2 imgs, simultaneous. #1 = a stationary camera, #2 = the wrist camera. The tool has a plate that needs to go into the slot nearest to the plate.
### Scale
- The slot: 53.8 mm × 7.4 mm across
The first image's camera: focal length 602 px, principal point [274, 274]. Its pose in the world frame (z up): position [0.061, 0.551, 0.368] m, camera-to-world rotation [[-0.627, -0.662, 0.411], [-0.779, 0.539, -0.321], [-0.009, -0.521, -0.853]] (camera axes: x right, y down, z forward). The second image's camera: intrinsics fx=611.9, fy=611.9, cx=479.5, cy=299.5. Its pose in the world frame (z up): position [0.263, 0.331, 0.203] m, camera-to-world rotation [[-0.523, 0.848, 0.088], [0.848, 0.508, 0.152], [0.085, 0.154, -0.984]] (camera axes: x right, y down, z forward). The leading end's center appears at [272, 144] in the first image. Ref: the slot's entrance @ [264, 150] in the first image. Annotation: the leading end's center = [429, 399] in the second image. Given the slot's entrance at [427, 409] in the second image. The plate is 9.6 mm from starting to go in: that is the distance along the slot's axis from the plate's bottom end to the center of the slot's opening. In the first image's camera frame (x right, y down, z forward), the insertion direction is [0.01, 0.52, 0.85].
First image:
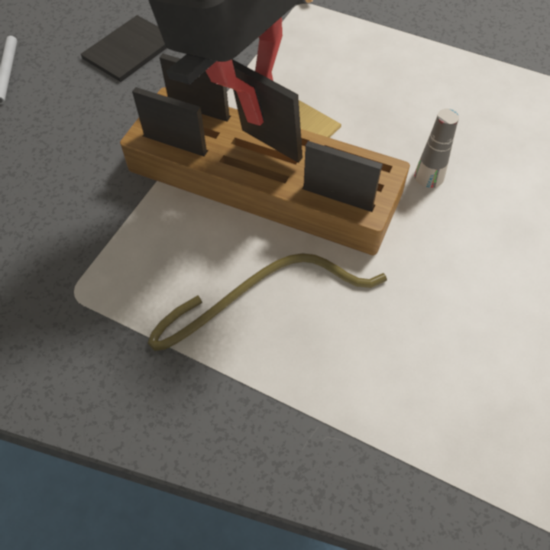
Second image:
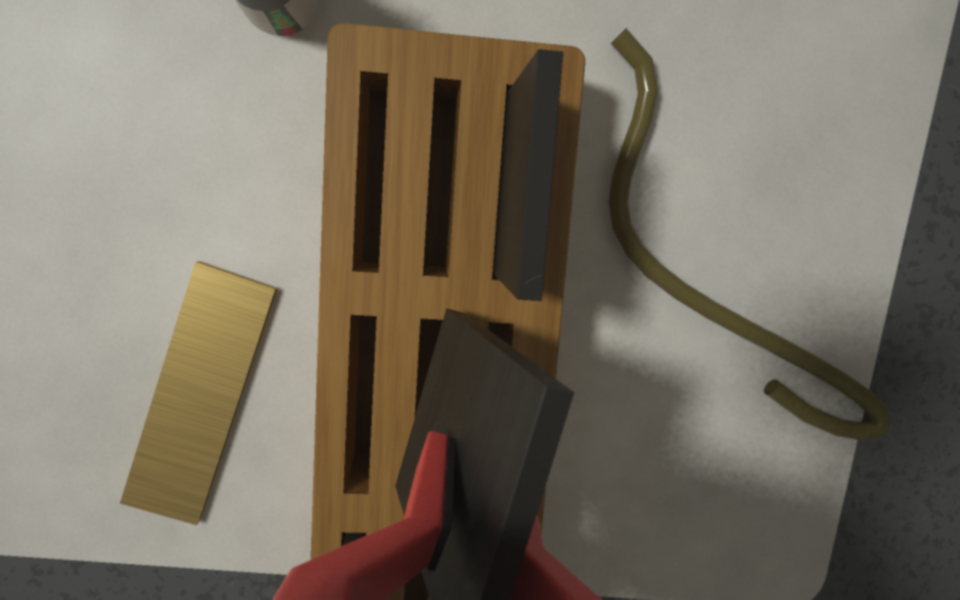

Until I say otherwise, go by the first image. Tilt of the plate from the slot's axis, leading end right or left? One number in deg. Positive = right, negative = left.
+4
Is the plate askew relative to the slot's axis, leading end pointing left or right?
Right
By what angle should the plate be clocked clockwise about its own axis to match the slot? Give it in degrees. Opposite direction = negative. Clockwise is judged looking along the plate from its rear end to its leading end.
-13
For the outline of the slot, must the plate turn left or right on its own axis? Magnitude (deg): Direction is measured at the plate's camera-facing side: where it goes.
Right, 13 degrees
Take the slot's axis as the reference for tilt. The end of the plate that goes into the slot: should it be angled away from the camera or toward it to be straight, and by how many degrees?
Toward the camera, 10°
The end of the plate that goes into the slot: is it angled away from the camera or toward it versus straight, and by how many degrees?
Away from the camera, 10°
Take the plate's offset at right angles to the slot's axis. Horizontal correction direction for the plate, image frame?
left
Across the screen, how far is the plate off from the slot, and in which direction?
5.4 mm to the right
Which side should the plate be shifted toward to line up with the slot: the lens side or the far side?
the far side
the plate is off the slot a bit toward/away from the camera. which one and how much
toward, 2.6 mm
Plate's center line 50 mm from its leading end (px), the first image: [265, 101]
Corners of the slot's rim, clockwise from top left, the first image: [234, 137], [299, 157], [296, 164], [230, 143]
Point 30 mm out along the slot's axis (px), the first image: [263, 121]
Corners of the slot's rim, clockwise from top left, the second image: [420, 318], [446, 319], [434, 496], [409, 495]
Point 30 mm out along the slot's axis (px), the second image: [427, 449]
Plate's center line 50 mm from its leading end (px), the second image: [477, 479]
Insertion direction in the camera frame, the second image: [-0.08, -0.15, 0.98]
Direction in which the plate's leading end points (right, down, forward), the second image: [-0.27, -0.16, 0.95]
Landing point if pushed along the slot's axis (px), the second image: [429, 389]
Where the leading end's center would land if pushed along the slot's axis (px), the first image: [272, 153]
